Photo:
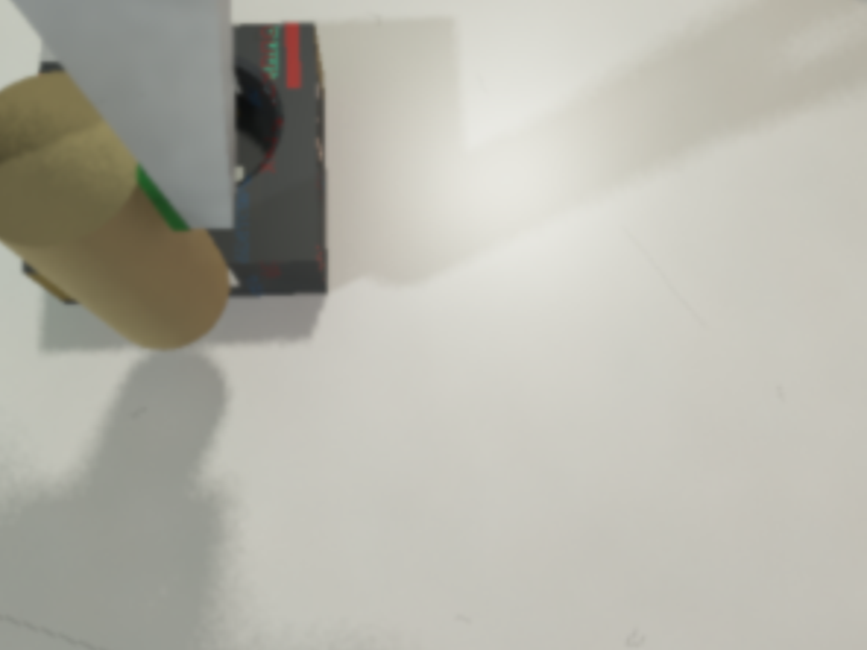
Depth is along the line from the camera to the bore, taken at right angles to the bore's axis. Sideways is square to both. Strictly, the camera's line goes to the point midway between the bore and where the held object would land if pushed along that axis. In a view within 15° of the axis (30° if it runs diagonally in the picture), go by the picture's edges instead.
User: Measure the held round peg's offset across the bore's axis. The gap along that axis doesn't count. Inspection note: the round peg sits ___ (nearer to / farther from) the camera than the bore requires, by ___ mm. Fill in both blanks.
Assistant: Nearer to, 24.8 mm
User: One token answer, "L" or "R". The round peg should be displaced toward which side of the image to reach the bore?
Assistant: R
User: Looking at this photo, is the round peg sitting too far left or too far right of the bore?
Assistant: It's sitting too far left.
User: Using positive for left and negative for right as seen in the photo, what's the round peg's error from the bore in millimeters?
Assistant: +18.7 mm
